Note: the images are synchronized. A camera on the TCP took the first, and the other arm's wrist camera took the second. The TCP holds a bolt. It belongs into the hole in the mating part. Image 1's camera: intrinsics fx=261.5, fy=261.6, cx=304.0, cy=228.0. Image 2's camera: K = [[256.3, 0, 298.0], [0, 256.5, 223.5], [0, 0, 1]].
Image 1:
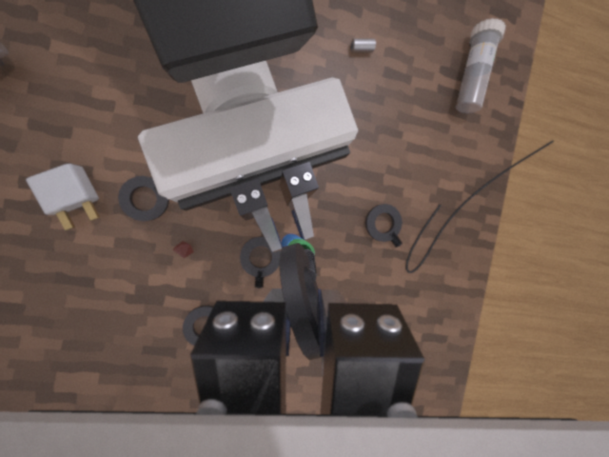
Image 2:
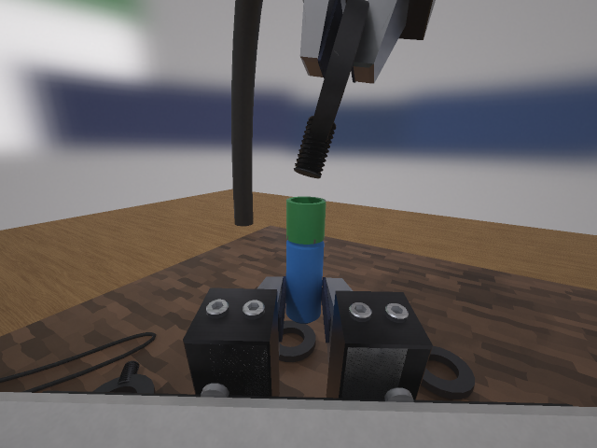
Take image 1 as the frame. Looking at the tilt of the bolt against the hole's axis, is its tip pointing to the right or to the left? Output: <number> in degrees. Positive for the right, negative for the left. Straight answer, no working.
10
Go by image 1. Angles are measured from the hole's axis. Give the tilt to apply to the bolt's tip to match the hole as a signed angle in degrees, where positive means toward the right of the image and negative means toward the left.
-10°
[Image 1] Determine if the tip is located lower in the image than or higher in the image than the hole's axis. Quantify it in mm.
0.2 mm lower
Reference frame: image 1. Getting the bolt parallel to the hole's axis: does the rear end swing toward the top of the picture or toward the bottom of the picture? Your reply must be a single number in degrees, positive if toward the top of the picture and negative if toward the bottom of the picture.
18
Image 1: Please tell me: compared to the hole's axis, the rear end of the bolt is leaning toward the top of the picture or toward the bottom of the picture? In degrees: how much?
18° down
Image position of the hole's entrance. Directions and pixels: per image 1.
(302, 254)
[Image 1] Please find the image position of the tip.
(305, 257)
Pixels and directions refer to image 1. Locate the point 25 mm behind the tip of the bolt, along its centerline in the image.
(305, 287)
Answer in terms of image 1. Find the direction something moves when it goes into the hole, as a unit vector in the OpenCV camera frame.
[-0.18, -0.07, 0.98]
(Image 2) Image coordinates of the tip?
(307, 174)
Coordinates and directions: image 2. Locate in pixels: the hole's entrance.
(306, 200)
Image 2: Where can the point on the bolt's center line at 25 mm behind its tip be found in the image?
(328, 101)
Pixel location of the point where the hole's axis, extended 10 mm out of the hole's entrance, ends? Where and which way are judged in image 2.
(306, 170)
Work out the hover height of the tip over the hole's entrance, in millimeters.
8.8
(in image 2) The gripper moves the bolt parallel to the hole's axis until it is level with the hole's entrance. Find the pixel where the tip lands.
(306, 200)
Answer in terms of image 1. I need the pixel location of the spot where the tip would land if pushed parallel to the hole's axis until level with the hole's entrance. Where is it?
(302, 254)
